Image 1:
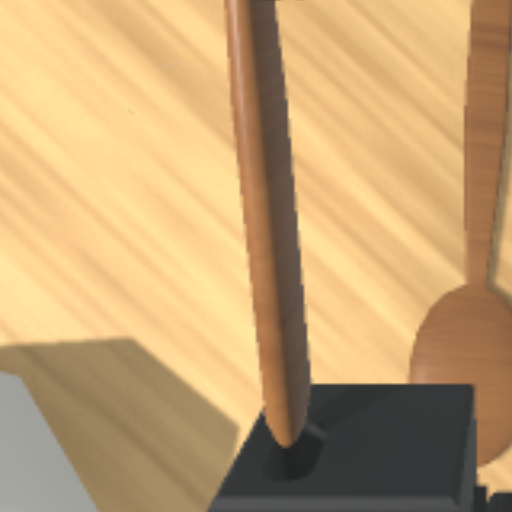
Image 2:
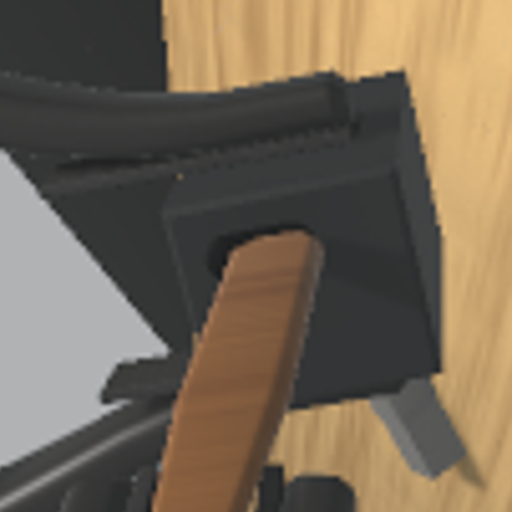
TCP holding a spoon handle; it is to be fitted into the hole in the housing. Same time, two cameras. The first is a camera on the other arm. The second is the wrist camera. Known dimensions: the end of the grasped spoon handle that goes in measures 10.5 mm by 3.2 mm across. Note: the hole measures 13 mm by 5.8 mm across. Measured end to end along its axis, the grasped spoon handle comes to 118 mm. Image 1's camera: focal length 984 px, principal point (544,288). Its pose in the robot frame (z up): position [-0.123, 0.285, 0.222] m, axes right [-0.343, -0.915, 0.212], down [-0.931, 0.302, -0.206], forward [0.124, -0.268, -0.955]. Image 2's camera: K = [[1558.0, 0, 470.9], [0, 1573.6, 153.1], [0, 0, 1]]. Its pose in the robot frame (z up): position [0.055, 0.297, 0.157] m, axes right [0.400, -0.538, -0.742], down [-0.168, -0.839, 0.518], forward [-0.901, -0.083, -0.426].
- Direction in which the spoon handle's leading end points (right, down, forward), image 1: [-0.02, 0.92, 0.39]
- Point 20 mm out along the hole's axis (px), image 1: (278,287)
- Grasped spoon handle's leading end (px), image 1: (292,431)
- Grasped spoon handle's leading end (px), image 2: (281,242)
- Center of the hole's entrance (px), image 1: (296,450)
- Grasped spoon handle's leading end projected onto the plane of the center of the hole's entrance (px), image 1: (292,438)
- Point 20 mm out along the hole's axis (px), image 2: (238,323)
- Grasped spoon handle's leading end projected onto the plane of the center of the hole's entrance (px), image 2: (281,239)
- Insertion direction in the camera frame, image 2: [-0.01, -0.30, 0.95]

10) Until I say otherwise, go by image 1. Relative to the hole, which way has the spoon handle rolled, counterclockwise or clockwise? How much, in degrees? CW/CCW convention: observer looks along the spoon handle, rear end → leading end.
2° clockwise
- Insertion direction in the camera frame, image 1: [0.00, 0.93, 0.38]
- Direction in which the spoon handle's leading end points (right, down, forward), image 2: [0.00, -0.31, 0.95]
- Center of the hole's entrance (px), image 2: (261,252)

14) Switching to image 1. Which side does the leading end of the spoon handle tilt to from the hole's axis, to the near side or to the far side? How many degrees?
1° to the far side

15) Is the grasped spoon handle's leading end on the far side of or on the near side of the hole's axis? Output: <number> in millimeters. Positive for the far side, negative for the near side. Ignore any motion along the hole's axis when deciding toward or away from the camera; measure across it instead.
+2.8

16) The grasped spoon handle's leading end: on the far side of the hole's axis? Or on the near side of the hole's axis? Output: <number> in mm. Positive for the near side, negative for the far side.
-2.8

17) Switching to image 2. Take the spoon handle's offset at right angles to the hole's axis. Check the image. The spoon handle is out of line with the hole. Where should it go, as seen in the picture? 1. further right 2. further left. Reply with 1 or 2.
2
